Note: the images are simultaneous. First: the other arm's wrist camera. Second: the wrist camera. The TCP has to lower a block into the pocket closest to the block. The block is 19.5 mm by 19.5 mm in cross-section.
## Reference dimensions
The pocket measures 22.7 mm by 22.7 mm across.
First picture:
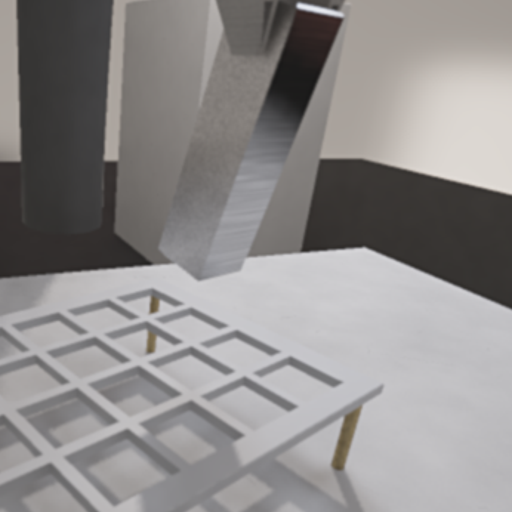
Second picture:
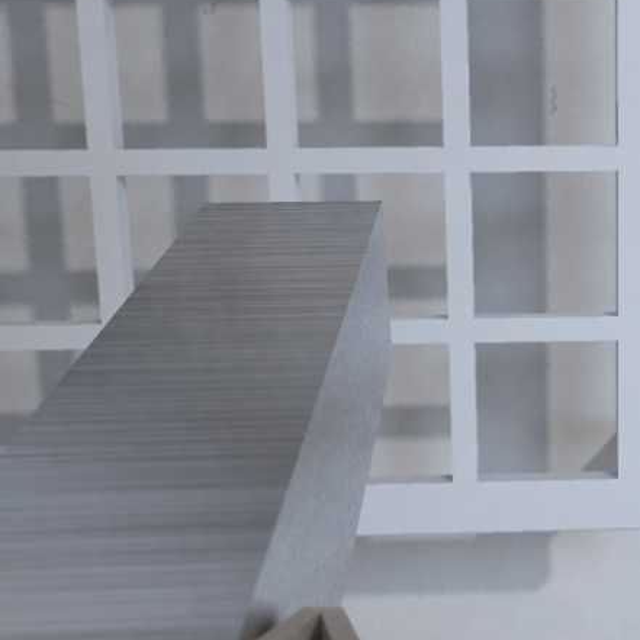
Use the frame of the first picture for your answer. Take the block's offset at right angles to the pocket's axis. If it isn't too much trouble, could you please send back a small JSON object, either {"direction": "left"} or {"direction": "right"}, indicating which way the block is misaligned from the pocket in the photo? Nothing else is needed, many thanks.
{"direction": "left"}
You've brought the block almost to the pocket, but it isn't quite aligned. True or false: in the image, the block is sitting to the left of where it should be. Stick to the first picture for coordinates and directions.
True
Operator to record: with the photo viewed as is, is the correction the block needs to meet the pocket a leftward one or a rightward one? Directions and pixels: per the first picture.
Rightward
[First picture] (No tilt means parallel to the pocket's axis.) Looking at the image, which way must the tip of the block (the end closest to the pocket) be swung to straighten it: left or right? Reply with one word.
right
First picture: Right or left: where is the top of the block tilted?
right
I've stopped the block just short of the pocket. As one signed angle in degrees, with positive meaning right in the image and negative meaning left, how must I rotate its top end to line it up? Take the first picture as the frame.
-11°
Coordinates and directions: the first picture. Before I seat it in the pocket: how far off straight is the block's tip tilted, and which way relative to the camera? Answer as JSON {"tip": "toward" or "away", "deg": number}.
{"tip": "away", "deg": 9}
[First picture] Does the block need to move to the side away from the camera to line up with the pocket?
Yes
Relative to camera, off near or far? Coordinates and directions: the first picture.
Near
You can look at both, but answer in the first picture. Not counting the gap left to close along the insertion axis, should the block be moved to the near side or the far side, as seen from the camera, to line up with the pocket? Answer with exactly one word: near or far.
far
